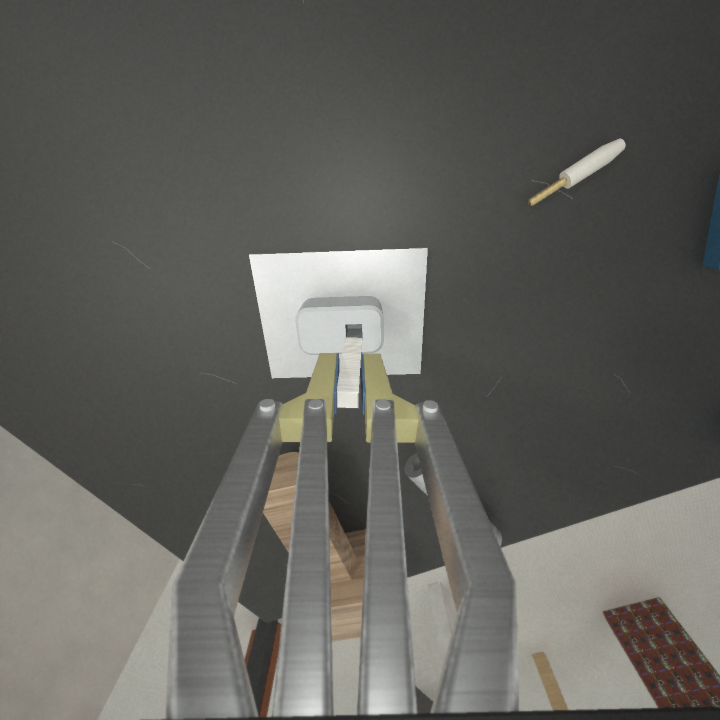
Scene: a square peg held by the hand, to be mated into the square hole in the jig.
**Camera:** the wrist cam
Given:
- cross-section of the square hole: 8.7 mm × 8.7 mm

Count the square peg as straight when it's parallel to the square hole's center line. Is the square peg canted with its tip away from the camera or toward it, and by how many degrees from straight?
Tip toward the camera, 9°
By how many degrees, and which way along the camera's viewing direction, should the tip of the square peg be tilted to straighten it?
9° away from the camera
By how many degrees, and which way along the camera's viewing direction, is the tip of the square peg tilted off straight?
9° toward the camera
